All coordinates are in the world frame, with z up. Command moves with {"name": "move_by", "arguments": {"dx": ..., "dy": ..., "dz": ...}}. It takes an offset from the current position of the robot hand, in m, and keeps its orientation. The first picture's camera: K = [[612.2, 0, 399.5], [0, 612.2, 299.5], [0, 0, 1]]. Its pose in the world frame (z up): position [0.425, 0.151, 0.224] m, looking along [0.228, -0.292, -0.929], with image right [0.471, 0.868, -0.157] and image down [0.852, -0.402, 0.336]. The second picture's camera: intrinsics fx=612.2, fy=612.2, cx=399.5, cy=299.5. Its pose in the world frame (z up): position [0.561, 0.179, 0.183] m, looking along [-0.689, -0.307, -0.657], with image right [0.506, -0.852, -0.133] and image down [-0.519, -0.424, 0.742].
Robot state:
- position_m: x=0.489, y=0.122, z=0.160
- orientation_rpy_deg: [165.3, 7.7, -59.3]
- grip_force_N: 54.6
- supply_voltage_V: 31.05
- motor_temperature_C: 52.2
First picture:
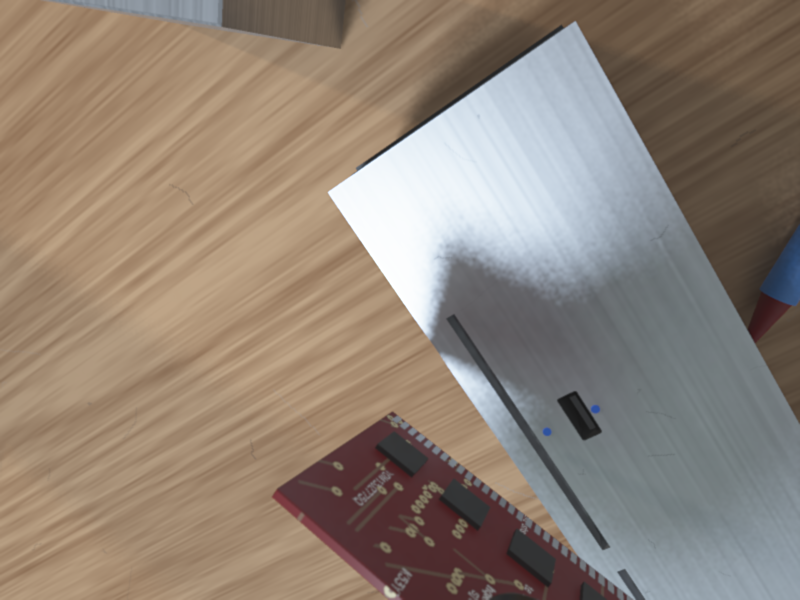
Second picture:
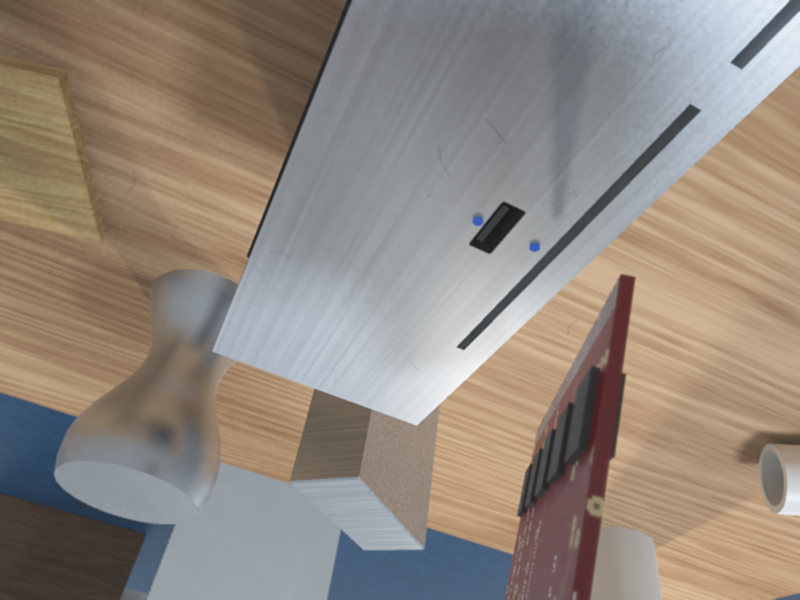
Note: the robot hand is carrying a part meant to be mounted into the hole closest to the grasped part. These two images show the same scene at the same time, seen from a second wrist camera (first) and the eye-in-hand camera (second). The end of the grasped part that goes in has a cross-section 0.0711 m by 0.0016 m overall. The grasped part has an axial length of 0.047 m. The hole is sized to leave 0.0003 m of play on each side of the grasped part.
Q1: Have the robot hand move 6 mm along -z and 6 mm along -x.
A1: {"name": "move_by", "arguments": {"dx": -0.006, "dy": 0.000, "dz": -0.006}}
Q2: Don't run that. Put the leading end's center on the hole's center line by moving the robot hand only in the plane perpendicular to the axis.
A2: {"name": "move_by", "arguments": {"dx": -0.001, "dy": 0.001, "dz": 0.000}}
